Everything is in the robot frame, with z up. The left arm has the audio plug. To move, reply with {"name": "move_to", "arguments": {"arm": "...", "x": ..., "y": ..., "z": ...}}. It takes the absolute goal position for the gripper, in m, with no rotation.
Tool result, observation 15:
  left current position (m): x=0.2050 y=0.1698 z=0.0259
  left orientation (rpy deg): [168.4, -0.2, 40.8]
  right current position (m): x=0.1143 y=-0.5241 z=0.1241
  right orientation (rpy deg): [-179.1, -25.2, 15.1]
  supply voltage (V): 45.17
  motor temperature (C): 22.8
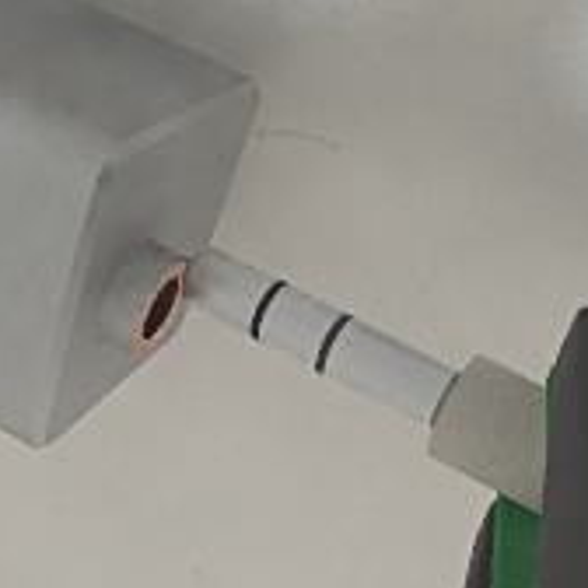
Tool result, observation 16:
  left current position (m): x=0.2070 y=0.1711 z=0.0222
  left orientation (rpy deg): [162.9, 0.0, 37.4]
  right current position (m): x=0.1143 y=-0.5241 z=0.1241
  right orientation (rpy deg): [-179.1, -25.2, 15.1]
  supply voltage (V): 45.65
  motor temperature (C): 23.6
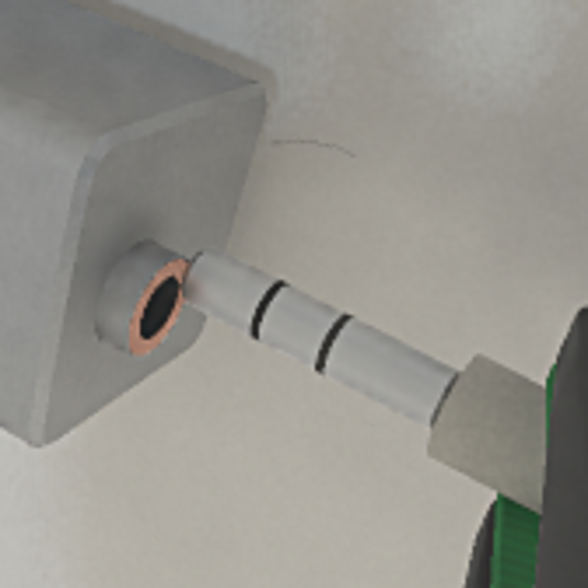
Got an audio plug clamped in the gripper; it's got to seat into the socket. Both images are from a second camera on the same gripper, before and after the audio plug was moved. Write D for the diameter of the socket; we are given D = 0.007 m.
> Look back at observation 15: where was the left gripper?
x=0.2050 y=0.1698 z=0.0259
